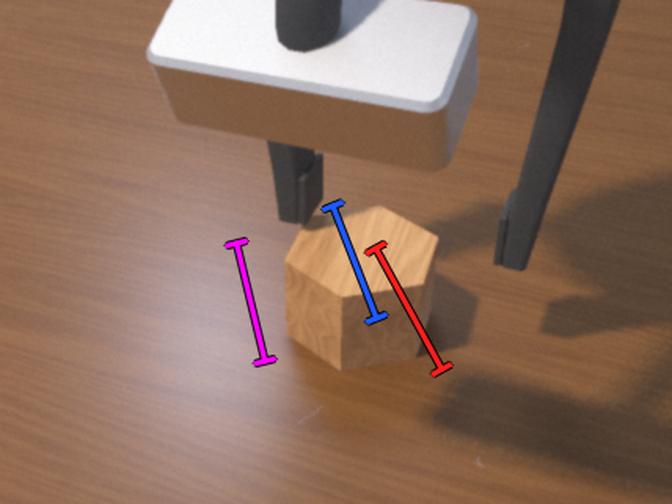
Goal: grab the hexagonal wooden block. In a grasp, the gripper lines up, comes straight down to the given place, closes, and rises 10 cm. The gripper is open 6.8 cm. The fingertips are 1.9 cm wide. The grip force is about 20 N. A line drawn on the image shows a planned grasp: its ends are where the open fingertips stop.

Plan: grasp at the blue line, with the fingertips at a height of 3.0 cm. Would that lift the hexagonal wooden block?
Yes.
